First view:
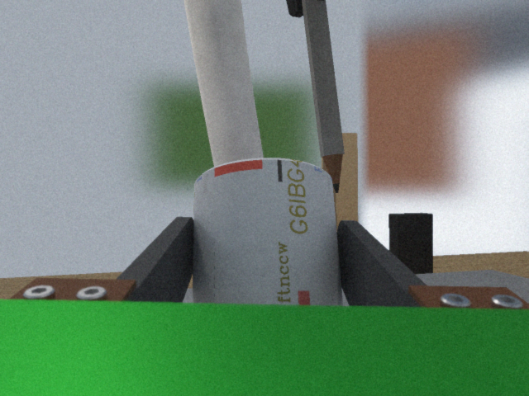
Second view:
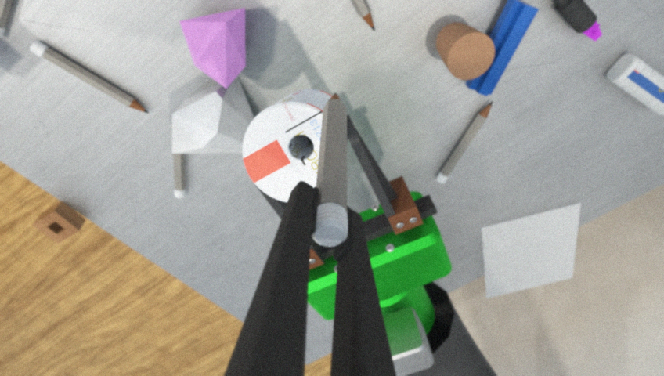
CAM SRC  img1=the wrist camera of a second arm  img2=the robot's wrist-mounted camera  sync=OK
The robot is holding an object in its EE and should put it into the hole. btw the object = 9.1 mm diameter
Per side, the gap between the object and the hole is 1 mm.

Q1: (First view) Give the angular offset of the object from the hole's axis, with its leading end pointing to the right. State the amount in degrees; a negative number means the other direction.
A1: +3

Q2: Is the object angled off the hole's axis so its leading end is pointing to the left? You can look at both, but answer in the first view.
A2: no

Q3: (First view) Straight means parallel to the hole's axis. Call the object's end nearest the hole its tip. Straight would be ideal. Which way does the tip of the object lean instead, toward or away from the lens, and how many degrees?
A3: Away from the lens, 18°

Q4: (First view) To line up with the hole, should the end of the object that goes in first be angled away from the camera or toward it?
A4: toward

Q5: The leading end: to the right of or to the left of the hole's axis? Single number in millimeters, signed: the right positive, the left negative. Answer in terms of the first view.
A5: +21.0

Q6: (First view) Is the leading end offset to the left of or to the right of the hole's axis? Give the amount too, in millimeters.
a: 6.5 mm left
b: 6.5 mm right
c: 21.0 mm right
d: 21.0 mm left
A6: c

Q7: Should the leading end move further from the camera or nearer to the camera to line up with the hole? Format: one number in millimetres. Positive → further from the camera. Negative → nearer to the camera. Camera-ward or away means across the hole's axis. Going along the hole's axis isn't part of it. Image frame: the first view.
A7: -18.0

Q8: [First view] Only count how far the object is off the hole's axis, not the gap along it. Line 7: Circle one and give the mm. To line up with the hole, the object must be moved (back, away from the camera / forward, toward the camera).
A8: Forward, toward the camera, 18.0 mm
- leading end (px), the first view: (337,193)
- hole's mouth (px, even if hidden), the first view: (277,185)
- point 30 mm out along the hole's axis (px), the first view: (273,107)
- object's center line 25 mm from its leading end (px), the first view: (329,127)
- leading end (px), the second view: (335,93)
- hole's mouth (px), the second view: (301,147)
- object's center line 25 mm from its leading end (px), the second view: (334,121)
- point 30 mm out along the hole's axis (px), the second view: (290,165)
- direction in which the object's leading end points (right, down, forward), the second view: [0.03, -0.59, 0.80]
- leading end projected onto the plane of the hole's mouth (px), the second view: (335,93)
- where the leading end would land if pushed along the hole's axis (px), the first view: (337,197)

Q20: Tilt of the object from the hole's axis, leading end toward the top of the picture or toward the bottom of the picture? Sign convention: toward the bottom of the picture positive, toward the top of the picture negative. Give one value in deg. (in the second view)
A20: -18

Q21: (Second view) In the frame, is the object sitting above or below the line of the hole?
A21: Above

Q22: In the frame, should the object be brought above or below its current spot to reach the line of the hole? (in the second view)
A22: Below
